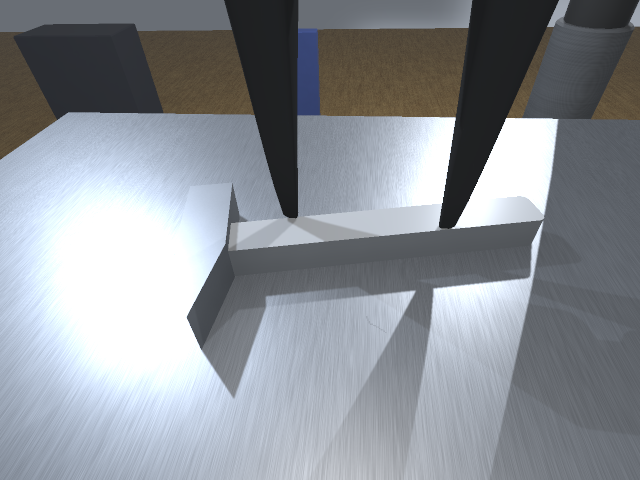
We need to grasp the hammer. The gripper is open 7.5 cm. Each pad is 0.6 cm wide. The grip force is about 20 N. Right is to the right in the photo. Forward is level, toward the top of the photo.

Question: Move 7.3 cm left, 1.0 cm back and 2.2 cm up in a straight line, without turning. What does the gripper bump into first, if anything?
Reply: Nothing
